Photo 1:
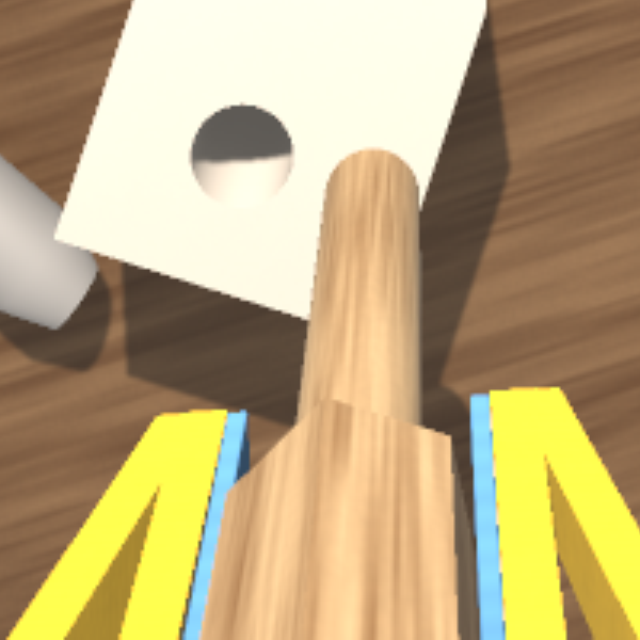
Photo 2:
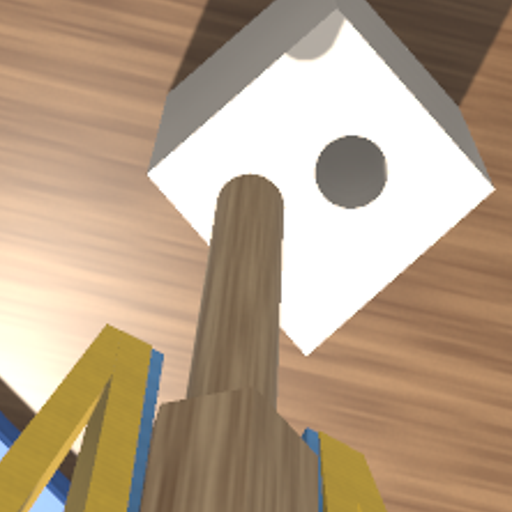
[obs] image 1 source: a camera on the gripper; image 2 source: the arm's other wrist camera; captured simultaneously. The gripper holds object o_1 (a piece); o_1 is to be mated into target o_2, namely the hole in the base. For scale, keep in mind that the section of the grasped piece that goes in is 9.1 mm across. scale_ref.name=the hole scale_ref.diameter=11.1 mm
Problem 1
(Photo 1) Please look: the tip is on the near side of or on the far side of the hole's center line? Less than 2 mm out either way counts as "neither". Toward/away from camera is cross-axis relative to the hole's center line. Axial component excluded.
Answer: near side
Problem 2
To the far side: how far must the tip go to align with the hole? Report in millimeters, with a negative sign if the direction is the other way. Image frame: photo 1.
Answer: 6.8
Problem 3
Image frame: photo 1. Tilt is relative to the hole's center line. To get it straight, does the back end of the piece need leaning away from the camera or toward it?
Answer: Away from the camera
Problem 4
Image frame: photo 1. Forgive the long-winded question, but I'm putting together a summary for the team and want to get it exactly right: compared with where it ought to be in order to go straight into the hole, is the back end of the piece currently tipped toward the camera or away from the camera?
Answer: Toward
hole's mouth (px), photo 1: (242, 156)
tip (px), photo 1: (372, 197)
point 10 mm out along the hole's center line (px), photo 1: (227, 216)
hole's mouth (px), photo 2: (351, 172)
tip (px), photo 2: (250, 207)
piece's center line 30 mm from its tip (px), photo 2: (231, 398)
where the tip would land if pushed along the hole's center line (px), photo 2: (252, 149)
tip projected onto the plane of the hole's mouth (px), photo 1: (377, 112)
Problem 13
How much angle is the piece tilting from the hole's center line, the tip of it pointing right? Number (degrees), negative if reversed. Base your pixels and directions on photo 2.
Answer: 2
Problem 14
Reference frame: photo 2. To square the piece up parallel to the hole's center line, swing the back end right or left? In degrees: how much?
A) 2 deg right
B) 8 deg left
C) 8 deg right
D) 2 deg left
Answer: A
